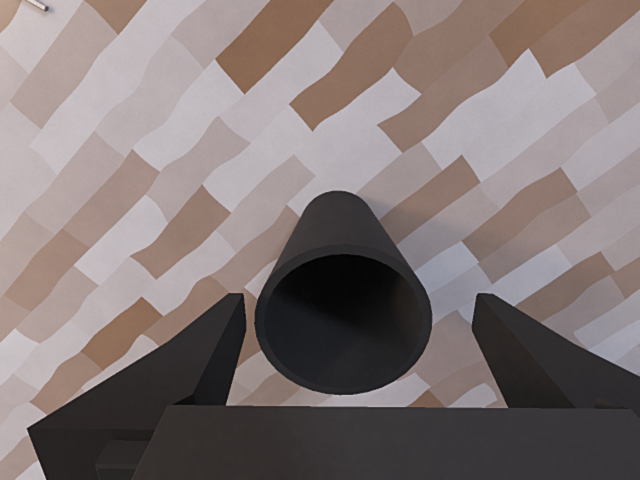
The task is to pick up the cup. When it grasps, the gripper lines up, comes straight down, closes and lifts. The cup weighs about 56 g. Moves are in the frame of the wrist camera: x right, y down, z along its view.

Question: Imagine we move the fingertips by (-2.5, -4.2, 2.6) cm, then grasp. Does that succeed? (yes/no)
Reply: no
